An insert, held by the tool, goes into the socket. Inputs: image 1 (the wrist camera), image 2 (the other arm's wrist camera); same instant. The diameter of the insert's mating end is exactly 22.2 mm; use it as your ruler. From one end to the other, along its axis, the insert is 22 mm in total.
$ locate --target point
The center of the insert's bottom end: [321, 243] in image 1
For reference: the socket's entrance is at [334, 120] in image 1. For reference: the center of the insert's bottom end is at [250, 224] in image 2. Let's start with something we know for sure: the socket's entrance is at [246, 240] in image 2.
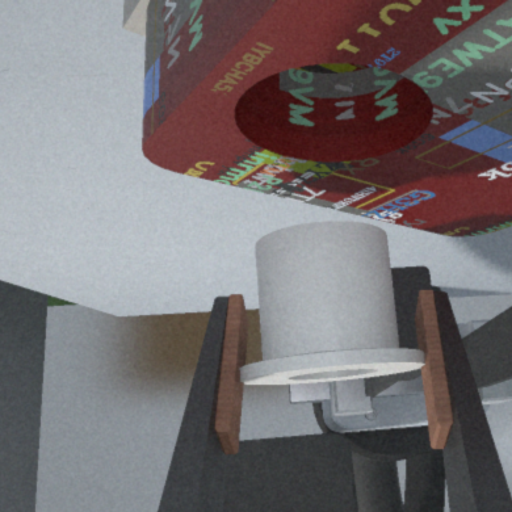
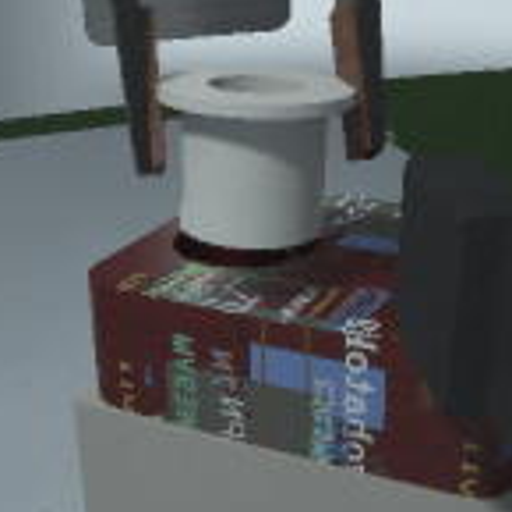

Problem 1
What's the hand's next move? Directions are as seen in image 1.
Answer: Swing the insert's tail end 4 degrees left, pivoting on its leading end. Shift the insert 2 mm right and 22 mm closer to the camera. Then push it straight in.
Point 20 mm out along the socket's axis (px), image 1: [337, 263]
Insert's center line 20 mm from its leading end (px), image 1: [332, 361]
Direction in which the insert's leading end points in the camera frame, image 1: [-0.09, -0.98, 0.17]
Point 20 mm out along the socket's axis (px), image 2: [243, 132]
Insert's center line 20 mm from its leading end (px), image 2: [255, 98]
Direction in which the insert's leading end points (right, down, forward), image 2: [-0.01, 0.94, 0.34]
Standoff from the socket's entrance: 11 mm
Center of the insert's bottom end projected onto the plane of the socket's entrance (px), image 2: [252, 287]
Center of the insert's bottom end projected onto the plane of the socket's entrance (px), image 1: [320, 182]
